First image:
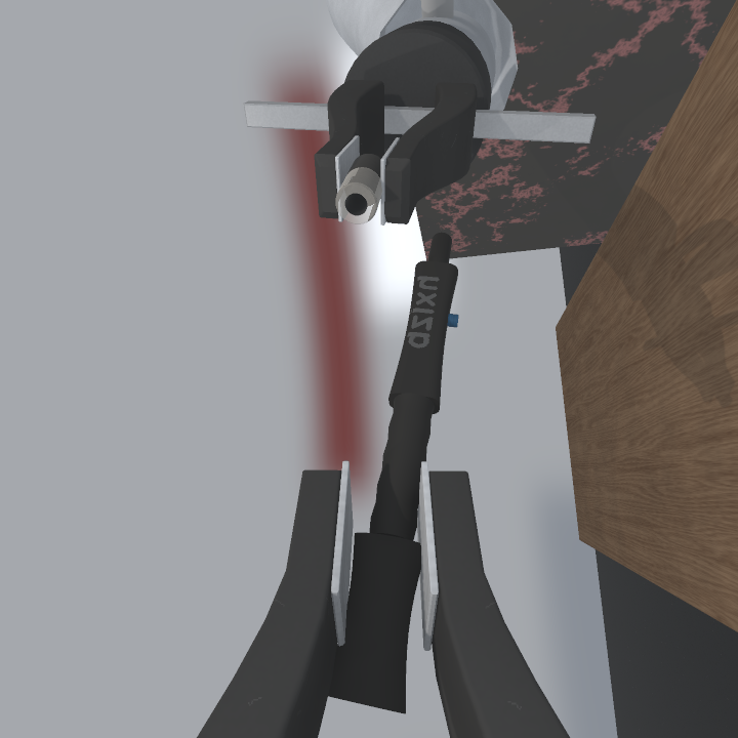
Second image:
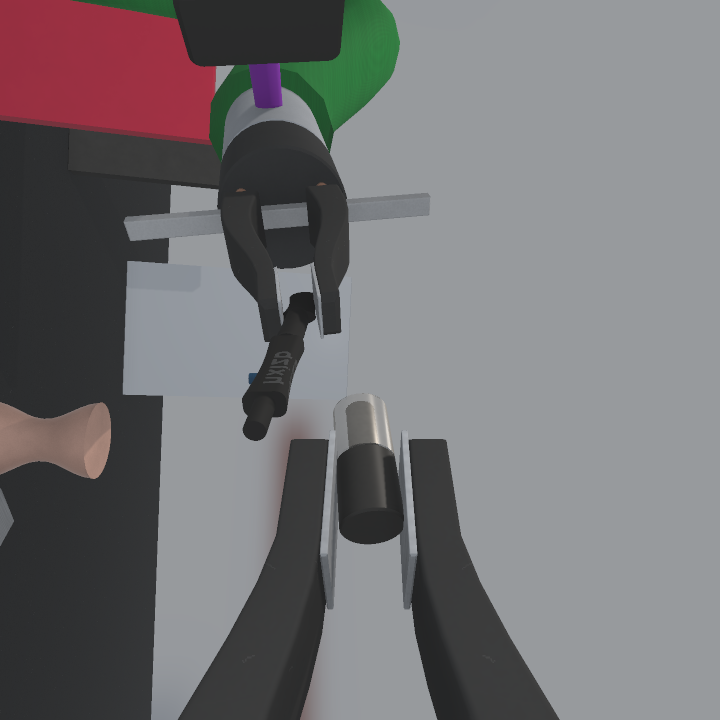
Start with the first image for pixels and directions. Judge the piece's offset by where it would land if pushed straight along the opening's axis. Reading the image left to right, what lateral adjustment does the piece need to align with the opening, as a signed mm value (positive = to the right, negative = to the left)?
-21.6 mm

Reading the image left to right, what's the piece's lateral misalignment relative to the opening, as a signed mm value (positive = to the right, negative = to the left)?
+21.6 mm

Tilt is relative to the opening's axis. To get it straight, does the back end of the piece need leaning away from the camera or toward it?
Toward the camera

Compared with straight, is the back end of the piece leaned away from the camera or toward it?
Away from the camera

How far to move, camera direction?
2.8 mm toward the camera.

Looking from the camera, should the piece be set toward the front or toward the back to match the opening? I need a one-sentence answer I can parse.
It should be set toward the front.

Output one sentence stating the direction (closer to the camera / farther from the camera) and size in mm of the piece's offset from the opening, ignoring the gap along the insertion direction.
The piece is 2.8 mm farther from the camera.
